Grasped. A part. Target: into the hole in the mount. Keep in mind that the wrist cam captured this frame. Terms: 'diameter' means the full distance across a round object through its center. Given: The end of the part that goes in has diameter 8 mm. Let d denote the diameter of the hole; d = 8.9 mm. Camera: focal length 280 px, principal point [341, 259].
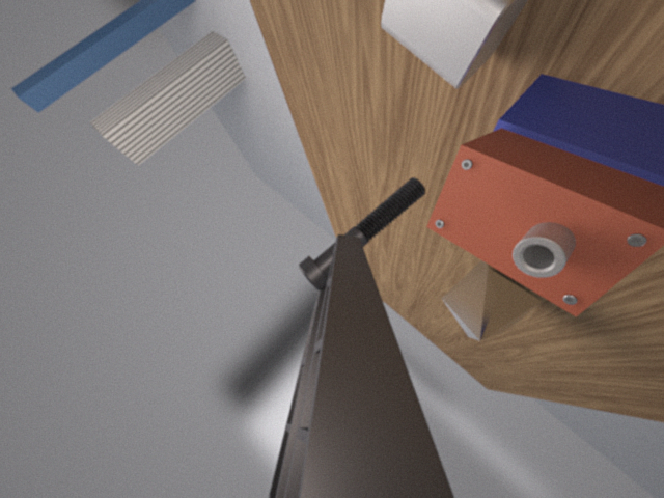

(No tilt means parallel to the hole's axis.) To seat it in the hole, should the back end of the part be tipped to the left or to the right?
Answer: right
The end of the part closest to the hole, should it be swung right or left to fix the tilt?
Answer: It should be swung left.
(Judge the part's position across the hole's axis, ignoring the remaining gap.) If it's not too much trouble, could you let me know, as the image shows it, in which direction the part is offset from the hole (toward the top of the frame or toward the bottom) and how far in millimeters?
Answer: Toward the top of the frame, 16.9 mm
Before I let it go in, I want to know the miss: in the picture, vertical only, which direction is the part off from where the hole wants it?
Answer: Up
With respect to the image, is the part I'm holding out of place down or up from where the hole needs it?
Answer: up
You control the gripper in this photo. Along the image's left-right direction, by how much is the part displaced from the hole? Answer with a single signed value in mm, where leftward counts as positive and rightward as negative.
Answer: +41.0 mm
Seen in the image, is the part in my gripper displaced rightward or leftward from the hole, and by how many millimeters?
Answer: Leftward, 41.0 mm
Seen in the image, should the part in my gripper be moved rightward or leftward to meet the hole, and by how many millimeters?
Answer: Rightward, 41.0 mm
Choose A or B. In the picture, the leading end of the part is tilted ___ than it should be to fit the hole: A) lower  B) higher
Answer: B
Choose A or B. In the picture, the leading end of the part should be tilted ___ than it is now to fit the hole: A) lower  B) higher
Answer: A
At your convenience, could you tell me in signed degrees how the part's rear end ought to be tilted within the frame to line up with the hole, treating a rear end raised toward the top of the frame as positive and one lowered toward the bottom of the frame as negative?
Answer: +30°
